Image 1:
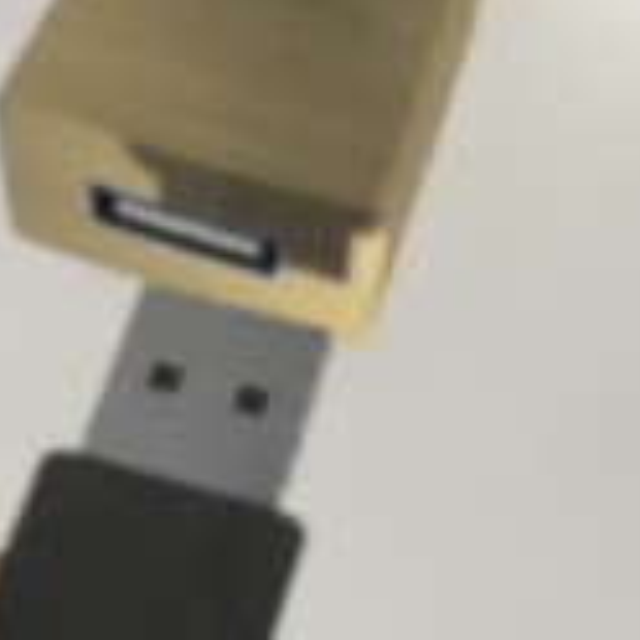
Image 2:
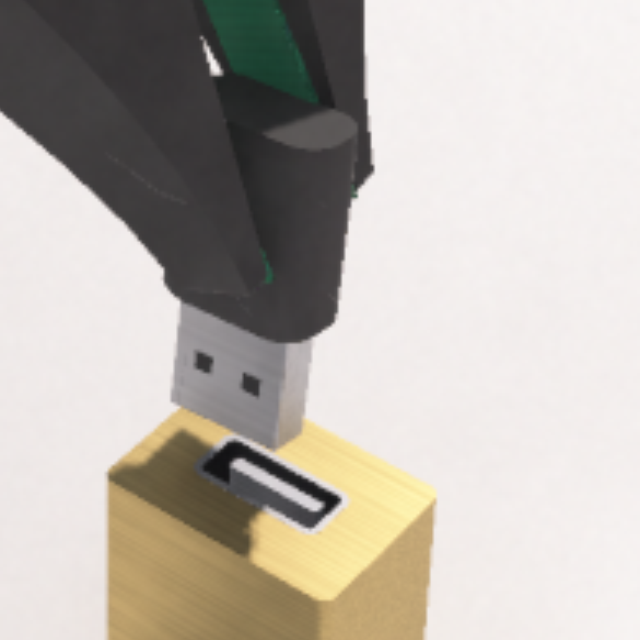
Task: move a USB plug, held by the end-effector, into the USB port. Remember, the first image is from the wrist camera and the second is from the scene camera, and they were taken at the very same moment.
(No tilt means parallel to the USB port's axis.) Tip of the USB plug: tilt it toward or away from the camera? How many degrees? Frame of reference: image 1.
Away, 10°

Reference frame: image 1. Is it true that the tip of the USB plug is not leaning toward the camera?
No

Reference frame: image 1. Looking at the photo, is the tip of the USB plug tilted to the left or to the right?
To the left.

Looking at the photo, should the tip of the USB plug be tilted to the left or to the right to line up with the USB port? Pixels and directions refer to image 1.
To the right.

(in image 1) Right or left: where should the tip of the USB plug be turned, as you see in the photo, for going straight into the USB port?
right

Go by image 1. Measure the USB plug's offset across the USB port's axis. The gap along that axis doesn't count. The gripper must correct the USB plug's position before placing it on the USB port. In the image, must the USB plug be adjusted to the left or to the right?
To the left
